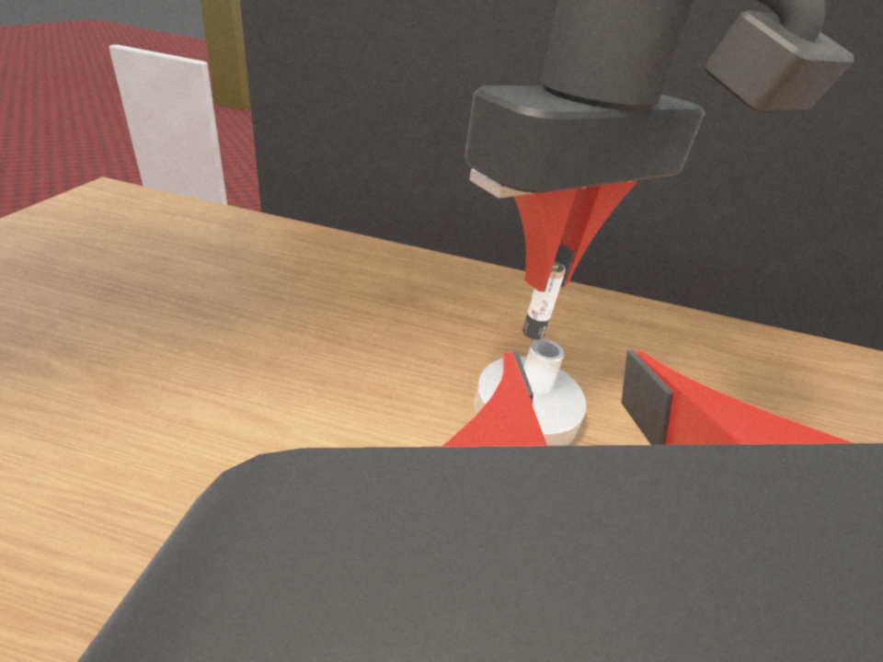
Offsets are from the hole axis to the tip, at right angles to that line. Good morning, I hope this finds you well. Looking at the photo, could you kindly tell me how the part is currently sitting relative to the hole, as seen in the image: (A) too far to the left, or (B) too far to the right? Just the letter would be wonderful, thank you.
A
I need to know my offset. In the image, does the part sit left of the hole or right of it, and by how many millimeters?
Left of it, 11.7 mm
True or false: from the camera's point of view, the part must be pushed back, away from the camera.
False
